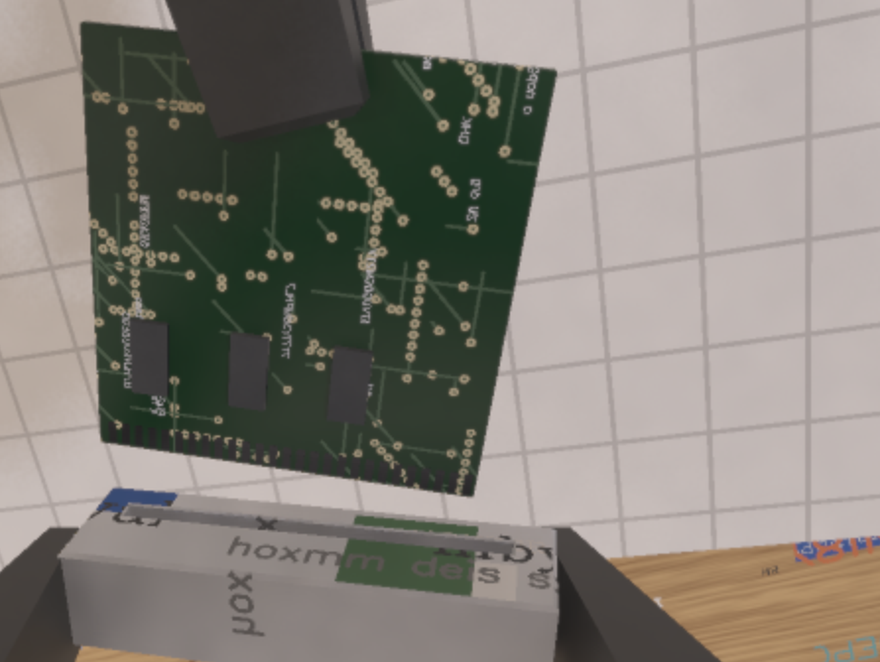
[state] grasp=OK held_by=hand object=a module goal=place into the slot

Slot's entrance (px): (311, 527)
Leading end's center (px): (283, 467)
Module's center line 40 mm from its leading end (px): (302, 199)
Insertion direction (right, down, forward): [0.03, 0.90, 0.44]
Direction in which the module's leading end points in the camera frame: [-0.07, 0.86, 0.50]
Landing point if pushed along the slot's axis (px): (285, 505)
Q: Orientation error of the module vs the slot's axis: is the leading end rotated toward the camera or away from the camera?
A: Away
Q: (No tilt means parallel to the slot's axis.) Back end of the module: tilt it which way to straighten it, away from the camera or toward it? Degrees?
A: Away from the camera, 4°
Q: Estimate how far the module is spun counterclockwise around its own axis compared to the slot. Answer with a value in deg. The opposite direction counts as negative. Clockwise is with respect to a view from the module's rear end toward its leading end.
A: 3
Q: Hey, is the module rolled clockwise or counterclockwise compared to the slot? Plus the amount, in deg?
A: Counterclockwise, 3°
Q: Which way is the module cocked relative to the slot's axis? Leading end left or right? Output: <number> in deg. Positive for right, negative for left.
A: -5
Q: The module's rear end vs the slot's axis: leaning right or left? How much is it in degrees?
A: Right, 5°
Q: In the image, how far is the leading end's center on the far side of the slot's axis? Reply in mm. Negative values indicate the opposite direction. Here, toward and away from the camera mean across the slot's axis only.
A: 6.2
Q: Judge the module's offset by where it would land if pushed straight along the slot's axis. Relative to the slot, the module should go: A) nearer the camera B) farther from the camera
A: A
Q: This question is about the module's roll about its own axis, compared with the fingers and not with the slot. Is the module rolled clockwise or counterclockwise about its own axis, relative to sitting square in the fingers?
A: Counterclockwise
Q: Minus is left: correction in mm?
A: 3.6 mm
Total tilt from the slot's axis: 7°
